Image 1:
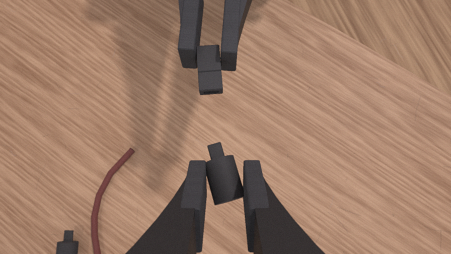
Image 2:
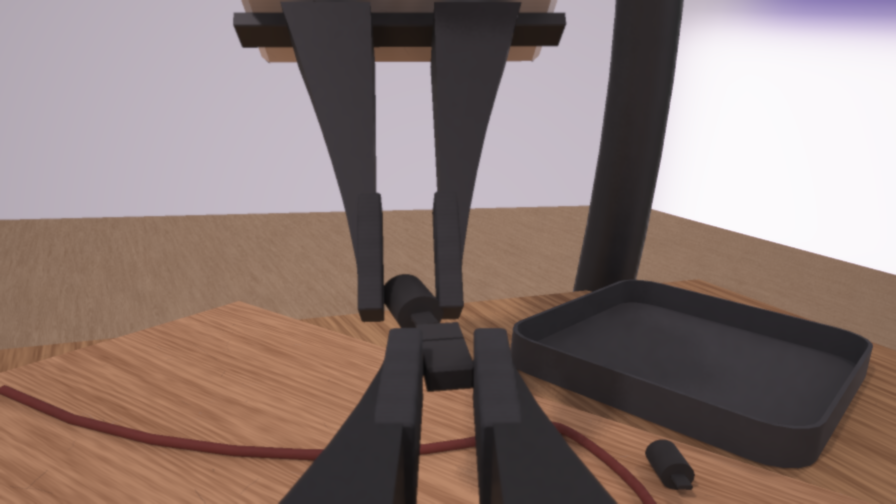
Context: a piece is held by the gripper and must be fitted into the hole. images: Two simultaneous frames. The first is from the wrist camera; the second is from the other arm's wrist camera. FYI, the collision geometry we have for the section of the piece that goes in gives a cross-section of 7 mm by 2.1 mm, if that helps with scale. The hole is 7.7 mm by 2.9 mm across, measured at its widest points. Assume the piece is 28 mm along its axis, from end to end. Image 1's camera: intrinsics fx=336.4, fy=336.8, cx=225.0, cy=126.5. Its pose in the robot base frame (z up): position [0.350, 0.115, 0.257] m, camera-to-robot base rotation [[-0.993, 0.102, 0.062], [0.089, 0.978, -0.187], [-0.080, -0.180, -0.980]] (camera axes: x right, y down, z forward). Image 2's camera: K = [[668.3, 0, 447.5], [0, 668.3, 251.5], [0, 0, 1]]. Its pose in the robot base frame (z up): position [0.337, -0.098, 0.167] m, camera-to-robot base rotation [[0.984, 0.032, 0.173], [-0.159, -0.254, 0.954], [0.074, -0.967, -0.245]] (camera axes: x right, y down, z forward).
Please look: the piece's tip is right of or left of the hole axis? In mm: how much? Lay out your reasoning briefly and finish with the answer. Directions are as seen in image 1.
Tip at (213, 143), hole at (211, 92)
Gap along the axis ≈ 23.4 mm
Pushed straight in, it lands at (210, 99)
Its miss has a component of 1.1 px left
Scale that way ≈ 2.02 px/mm
Offset = 1.1 / 2.02 = 0.5 mm
Final answer: 0.5 mm left
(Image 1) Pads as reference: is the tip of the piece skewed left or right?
Left
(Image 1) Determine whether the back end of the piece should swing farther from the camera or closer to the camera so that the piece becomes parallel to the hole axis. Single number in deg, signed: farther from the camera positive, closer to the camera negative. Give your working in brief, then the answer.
If it were straight, the piece would be seen about 77° from end-on
It's seen about 77° from end-on
Its back end leans 77 - 77 = 0°
Final answer: 0
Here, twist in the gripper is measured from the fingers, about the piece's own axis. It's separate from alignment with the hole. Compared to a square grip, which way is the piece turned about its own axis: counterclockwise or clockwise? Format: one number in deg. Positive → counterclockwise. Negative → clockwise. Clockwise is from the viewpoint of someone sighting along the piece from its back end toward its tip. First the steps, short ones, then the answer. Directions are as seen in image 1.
Across its tip, its midline runs from (207, 145) to (220, 142)
Square in the fingers, that would run from (207, 145) to (220, 142)
So it's rolled about 0°
Final answer: 0
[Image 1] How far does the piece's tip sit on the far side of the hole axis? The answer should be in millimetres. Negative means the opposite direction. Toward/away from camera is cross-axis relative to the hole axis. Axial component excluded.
9.4
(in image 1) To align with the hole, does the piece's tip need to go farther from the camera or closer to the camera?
Closer
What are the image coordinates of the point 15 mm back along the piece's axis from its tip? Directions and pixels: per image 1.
(222, 173)
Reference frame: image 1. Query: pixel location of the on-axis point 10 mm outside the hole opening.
(212, 111)
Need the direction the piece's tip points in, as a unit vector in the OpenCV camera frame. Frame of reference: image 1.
[-0.28, -0.92, 0.26]
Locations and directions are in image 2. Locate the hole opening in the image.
(437, 333)
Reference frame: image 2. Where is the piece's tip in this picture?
(429, 326)
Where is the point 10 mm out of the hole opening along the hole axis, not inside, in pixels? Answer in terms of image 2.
(432, 317)
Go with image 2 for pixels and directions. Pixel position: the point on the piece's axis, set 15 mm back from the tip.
(414, 307)
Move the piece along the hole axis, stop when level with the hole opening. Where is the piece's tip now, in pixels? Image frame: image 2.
(439, 364)
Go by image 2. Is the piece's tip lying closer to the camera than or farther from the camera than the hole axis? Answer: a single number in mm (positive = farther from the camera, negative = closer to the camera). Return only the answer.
9.3
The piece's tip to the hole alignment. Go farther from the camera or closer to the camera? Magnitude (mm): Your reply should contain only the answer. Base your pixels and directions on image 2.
9.3 mm closer
